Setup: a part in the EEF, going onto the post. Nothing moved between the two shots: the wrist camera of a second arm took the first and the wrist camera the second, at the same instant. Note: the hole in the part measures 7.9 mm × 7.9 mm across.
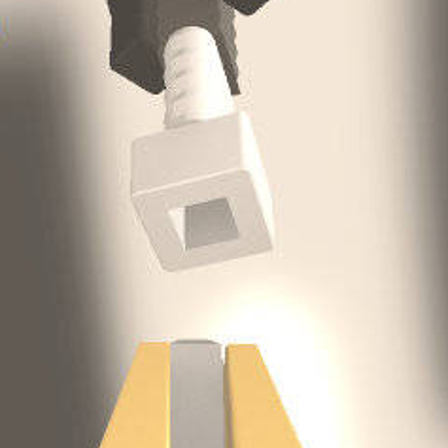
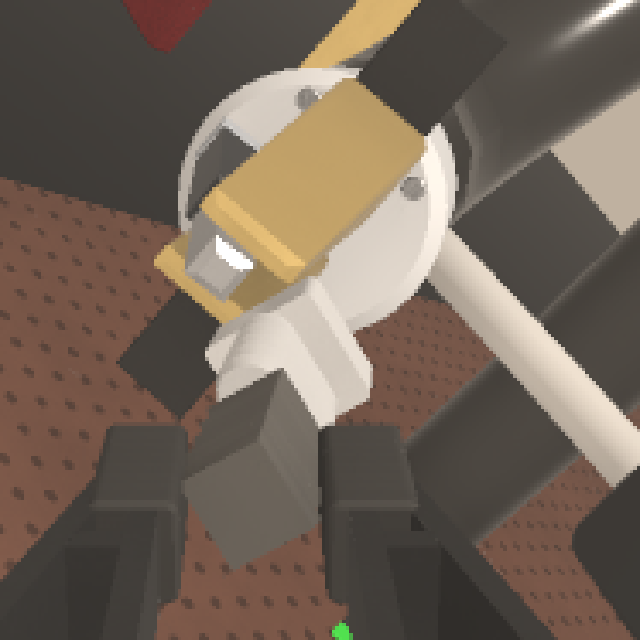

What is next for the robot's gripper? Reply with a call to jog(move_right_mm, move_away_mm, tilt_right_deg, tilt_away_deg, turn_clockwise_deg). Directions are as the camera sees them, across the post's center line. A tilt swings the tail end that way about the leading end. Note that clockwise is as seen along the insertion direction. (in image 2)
jog(-10.4, -7.5, 7, 5, -19)

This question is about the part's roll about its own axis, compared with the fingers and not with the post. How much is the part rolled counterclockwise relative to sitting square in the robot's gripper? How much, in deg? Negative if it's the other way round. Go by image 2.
32
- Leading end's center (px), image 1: (204, 224)
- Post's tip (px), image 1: (193, 346)
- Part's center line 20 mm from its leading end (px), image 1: (201, 122)
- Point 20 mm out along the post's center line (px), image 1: (193, 228)
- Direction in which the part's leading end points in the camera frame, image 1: [0.00, 0.85, -0.53]
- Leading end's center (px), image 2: (294, 350)
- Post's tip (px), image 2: (219, 272)
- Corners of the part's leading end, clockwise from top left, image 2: (214, 329), (314, 272), (375, 372), (274, 426)
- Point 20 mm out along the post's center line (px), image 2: (215, 321)
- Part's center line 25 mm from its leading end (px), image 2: (275, 411)
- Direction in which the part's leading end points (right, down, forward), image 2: [0.12, -0.19, 0.98]
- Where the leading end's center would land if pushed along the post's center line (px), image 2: (292, 321)
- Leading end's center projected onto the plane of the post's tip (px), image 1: (205, 298)

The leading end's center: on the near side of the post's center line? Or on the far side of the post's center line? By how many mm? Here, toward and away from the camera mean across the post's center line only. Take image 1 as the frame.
13 mm to the near side
